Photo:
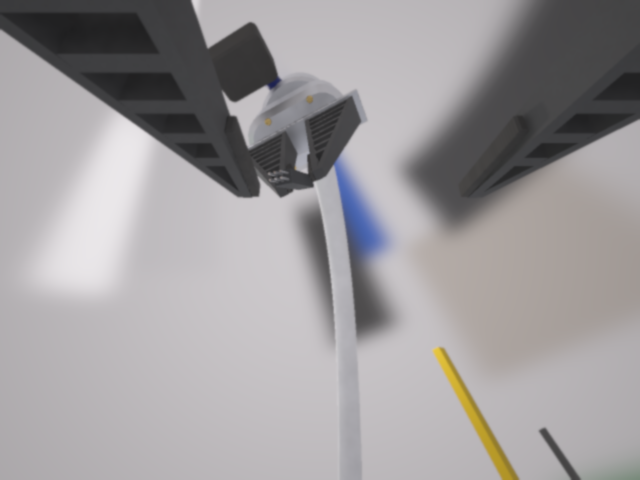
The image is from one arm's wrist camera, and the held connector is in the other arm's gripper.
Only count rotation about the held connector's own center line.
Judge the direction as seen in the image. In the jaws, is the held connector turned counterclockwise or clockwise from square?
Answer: clockwise
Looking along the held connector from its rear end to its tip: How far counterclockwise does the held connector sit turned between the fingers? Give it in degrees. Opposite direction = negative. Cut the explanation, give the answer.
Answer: 16
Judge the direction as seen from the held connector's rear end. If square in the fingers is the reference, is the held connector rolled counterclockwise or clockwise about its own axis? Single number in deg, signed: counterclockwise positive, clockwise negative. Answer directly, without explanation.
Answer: 16
